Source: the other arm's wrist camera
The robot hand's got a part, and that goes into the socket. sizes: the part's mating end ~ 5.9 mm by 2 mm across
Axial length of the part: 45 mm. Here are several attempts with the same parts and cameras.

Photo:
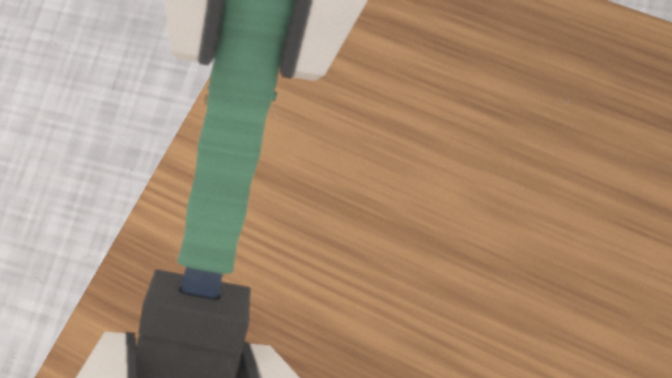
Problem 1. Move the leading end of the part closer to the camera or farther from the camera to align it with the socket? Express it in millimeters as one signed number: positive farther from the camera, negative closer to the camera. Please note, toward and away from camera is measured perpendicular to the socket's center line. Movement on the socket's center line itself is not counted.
0
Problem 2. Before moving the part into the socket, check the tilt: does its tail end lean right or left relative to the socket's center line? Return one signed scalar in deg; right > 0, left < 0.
0

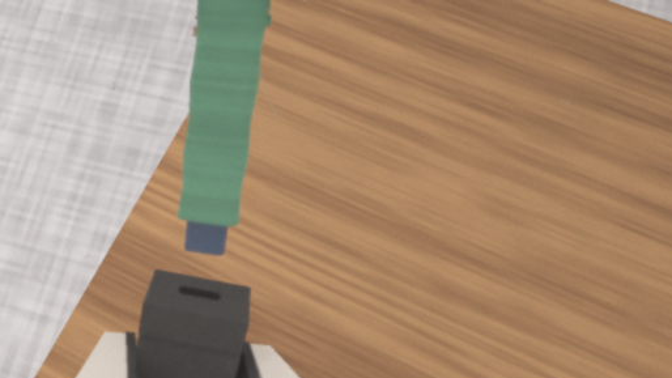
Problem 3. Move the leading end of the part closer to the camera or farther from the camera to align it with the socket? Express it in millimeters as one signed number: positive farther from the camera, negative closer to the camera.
+4
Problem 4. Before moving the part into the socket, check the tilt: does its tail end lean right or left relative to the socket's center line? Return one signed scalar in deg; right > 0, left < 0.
-4

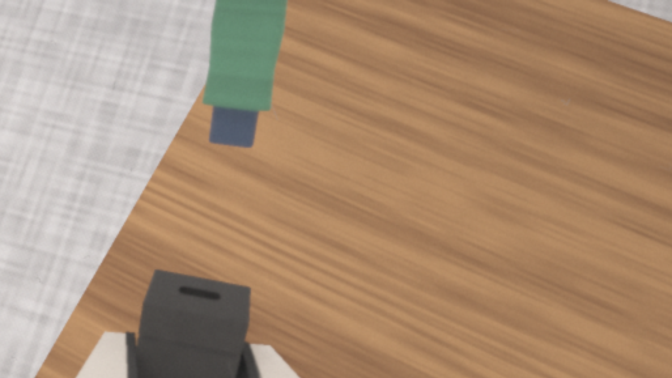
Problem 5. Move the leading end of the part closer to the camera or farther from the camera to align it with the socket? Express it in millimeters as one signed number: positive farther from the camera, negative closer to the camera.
+4
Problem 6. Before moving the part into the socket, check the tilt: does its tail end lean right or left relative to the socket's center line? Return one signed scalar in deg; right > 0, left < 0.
-3
